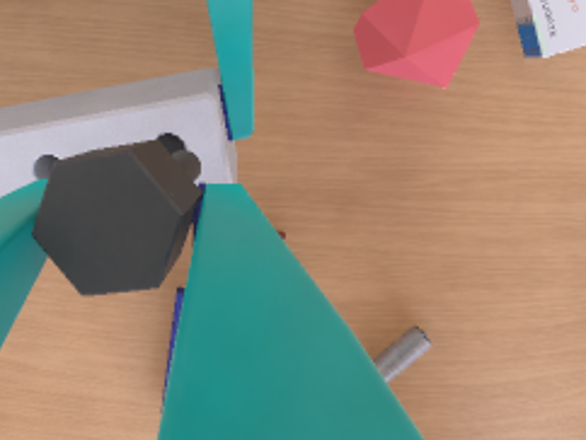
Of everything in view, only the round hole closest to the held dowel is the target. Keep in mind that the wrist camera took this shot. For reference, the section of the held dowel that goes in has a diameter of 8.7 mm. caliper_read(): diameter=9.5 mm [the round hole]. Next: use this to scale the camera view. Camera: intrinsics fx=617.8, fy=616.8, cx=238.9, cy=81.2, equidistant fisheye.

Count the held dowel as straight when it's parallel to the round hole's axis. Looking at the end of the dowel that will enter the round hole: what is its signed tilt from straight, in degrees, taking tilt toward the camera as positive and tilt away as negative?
-9°
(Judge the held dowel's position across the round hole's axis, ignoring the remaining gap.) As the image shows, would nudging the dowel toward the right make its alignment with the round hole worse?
Yes
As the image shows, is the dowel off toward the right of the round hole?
Yes
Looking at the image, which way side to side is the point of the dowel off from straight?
Right
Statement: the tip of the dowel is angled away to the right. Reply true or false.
true
